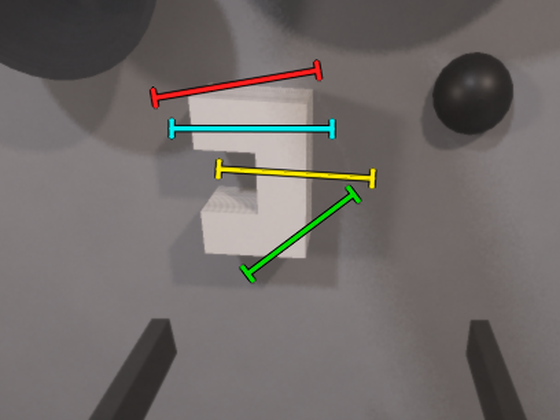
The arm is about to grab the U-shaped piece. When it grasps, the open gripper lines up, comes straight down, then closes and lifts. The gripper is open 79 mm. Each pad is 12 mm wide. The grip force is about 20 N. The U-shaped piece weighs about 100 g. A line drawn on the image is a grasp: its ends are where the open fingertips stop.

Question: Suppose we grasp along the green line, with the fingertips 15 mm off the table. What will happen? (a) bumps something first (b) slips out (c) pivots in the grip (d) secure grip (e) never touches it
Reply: b
